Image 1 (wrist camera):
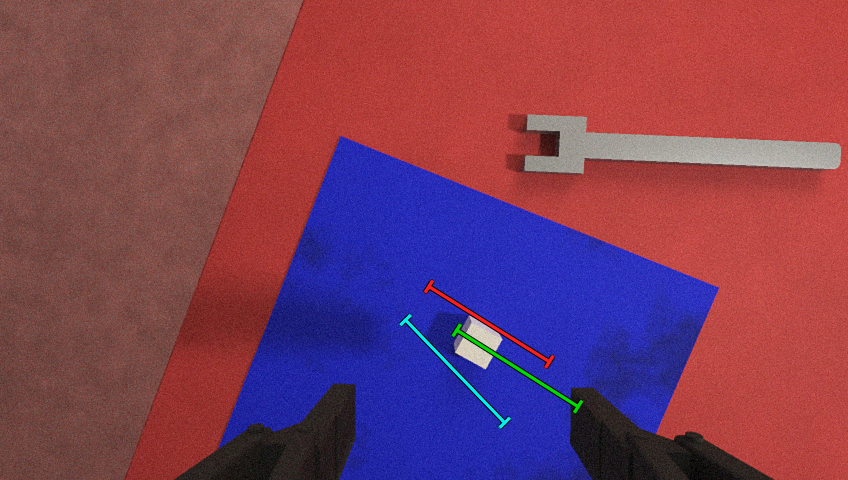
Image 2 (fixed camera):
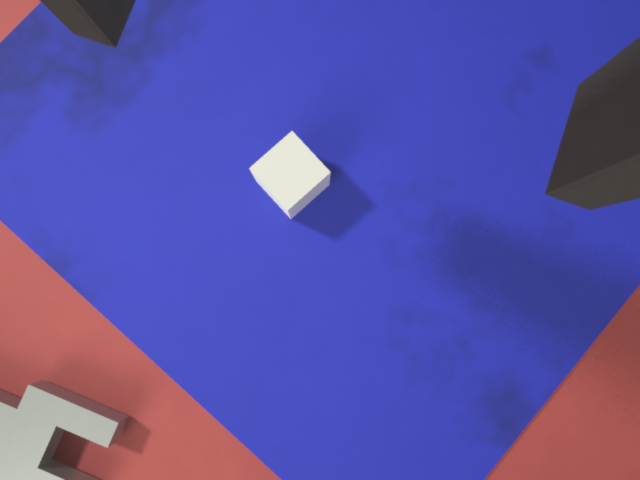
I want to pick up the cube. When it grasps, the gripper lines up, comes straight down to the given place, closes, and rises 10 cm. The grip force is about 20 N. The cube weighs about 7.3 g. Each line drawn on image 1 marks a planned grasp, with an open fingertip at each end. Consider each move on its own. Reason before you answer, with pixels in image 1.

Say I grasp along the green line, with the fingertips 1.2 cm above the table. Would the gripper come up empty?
Open fingertips: (456, 330) and (578, 406)
Way in: clear.
The fingers overlap it by 0.9 cm from their tips.
Width at the pads: 1.9 cm
Once gripped, the pads press on it head-on.
Weight: about 7.3 g
Center of mass: (477, 341), 0.0 cm horizontally from the middle of where it's gripped
The pads can hold that.
Answer: No.

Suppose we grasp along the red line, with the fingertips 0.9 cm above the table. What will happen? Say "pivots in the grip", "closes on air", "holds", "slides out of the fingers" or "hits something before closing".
Open fingertips: (428, 286) and (549, 361)
Way in: clear.
The fingers overlap it by 1.1 cm from their tips.
Width at the pads: 2.0 cm
Once gripped, the pads press on it head-on.
Weight: about 7.3 g
Center of mass: (477, 341), 0.7 cm horizontally from the middle of where it's gripped
The pads can hold that.
Answer: holds
